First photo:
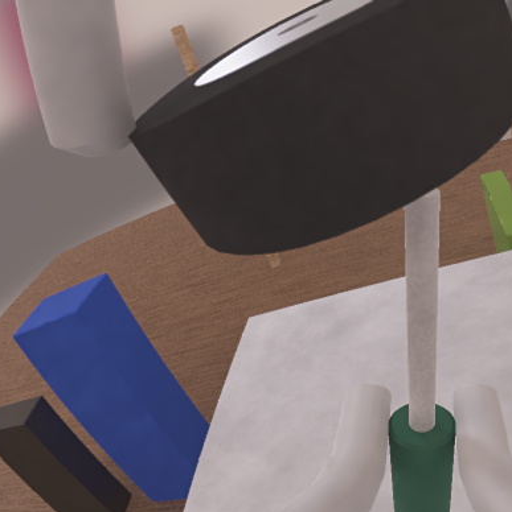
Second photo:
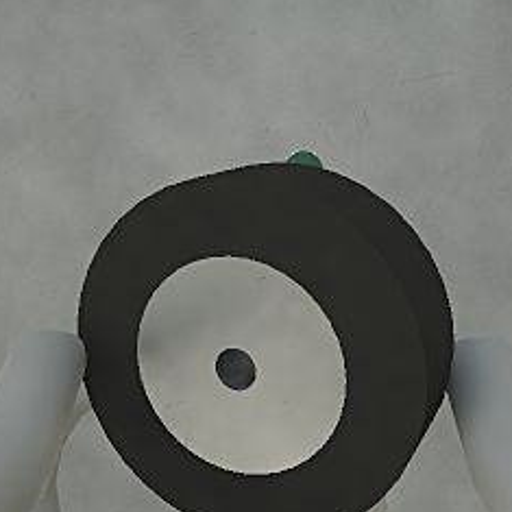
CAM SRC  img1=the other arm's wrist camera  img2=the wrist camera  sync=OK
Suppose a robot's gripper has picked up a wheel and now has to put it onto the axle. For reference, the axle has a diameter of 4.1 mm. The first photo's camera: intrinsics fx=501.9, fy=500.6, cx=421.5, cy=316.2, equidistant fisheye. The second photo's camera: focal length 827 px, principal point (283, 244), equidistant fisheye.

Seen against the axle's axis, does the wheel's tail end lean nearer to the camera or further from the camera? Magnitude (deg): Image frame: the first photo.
Nearer, 8.8°
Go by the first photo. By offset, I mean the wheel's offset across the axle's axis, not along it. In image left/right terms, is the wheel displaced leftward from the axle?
Yes
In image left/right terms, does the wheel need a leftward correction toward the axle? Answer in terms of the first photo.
No
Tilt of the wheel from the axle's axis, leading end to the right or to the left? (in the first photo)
Right
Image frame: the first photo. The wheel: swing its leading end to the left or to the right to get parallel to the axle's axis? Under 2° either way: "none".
Left
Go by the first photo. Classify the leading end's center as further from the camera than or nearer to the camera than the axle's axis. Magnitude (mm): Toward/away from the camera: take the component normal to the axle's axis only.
Nearer, 2.9 mm
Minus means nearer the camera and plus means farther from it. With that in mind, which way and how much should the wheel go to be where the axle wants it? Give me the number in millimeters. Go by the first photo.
+2.9 mm
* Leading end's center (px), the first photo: (356, 139)
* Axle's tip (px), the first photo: (422, 191)
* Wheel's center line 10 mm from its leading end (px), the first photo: (314, 56)
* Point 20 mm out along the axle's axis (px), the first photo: (422, 17)
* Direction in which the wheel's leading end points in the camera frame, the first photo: [0.36, 0.66, 0.66]
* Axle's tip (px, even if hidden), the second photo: (350, 312)
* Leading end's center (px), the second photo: (288, 330)
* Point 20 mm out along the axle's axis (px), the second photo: (370, 372)
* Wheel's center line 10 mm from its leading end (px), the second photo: (251, 358)
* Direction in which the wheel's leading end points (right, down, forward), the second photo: [0.38, -0.18, 0.91]
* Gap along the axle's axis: 7.2 mm
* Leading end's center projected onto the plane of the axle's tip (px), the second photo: (286, 311)
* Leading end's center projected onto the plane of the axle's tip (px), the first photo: (359, 202)
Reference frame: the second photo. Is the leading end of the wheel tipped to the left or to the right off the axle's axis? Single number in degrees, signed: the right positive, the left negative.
22.5
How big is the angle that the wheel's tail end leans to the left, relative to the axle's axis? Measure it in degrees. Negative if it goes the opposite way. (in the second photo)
22.5
